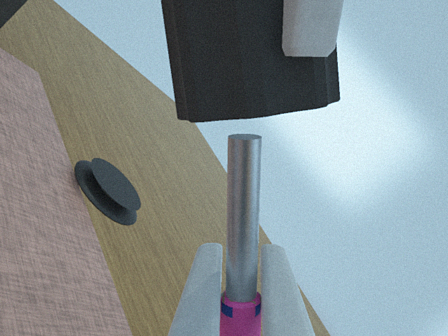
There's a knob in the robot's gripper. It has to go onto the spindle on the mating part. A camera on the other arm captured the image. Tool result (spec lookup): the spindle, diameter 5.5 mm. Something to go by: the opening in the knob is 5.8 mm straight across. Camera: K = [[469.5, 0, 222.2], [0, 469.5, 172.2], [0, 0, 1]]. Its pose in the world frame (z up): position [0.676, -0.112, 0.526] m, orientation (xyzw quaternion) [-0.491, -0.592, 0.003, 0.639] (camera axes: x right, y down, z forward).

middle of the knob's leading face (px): [257, 110]
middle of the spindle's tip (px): [244, 136]
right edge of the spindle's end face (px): [261, 137]
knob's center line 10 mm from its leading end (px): [251, 49]
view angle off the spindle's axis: 79.5°
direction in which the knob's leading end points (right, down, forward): [0.12, 0.97, 0.20]
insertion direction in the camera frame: [-0.01, 0.97, 0.26]
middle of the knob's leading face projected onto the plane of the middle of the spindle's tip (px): [257, 132]
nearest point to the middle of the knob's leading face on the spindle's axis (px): [245, 113]

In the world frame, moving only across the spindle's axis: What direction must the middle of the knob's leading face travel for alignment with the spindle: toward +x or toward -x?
+x

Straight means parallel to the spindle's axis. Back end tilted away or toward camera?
away

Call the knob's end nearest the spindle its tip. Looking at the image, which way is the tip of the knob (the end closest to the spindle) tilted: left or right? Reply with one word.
right

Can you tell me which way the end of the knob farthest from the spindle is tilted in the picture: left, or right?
Left

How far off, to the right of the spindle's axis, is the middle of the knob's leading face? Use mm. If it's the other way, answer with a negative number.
2.0

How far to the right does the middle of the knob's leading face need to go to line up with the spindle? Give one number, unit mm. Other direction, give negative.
-2.0

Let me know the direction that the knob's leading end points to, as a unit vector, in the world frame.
[0.44, 0.70, -0.56]

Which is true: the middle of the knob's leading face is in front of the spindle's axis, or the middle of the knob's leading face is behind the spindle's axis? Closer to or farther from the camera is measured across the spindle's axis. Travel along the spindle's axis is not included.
behind

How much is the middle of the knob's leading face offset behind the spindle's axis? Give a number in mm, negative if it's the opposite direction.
4.1

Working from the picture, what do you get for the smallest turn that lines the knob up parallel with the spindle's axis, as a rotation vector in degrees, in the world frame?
[-6, 5, 2]
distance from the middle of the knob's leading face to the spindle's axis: 4.5 mm
